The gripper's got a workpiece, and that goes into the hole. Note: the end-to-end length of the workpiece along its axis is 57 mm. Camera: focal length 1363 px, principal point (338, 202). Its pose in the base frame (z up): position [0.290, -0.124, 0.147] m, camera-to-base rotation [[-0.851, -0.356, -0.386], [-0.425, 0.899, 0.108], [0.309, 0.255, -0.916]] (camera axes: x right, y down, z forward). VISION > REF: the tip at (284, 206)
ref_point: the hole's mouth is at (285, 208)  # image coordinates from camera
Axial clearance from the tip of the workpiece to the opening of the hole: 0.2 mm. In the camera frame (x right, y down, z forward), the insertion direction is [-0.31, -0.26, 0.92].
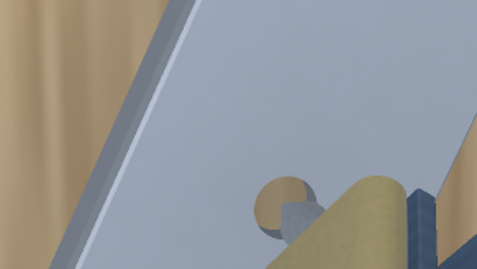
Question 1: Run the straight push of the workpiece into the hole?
Yes. It's lined up and straight, so push it straight in.
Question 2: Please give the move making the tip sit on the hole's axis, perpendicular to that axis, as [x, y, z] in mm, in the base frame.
[-0.3, 0.1, 0.0]
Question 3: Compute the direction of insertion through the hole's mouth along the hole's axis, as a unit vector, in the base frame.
[0.00, 0.00, -1.00]
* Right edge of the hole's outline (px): (317, 205)
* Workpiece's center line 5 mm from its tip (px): (298, 219)
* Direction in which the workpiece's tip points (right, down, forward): [-0.30, -0.25, 0.92]
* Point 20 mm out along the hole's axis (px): (348, 267)
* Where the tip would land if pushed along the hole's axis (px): (284, 205)
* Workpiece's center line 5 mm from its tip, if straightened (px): (298, 219)
